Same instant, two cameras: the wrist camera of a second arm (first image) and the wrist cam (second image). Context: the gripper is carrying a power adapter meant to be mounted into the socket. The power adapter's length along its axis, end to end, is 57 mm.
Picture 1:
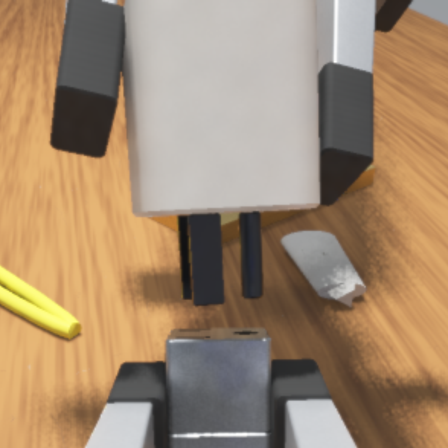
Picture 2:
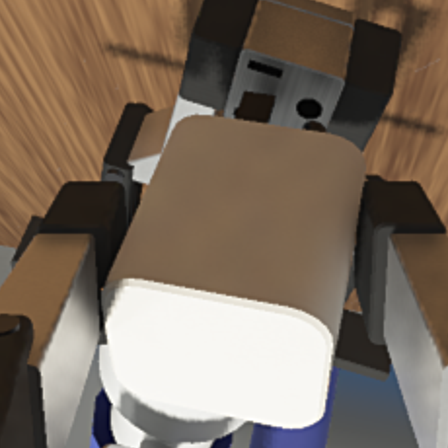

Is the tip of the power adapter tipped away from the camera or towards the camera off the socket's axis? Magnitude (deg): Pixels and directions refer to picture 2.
towards, 2°
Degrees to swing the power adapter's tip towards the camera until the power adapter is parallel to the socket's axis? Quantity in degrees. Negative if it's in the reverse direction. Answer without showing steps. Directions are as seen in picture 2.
-2
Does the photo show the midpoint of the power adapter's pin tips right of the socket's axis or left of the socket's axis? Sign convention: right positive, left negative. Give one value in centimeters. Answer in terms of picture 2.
+0.18
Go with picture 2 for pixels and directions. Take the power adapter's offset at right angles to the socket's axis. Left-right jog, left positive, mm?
1.8 mm
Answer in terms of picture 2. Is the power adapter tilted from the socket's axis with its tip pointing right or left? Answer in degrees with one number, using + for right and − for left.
+2
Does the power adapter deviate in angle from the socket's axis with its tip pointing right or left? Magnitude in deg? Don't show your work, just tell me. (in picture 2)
right, 2°
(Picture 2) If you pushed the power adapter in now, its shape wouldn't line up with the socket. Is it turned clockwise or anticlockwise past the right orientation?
It's turned anticlockwise past it.
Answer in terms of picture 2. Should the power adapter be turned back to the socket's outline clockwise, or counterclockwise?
clockwise
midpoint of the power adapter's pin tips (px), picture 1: (226, 300)
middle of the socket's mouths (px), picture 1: (218, 333)
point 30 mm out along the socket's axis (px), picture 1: (215, 187)
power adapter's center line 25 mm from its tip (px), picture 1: (220, 177)
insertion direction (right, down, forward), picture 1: [0.02, 0.98, 0.17]
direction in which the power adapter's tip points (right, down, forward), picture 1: [0.05, 0.98, 0.21]
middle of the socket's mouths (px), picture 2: (281, 100)
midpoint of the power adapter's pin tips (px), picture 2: (285, 123)
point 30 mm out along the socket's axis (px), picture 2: (255, 202)
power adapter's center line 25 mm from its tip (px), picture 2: (258, 213)
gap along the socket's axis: 0.70 cm
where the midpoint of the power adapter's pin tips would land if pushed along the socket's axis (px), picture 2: (290, 102)
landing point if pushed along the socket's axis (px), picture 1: (226, 333)
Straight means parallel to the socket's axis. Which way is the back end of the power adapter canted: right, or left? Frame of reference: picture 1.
It's canted left.
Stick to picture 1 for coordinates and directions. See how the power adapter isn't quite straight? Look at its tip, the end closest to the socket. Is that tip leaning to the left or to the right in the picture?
Right
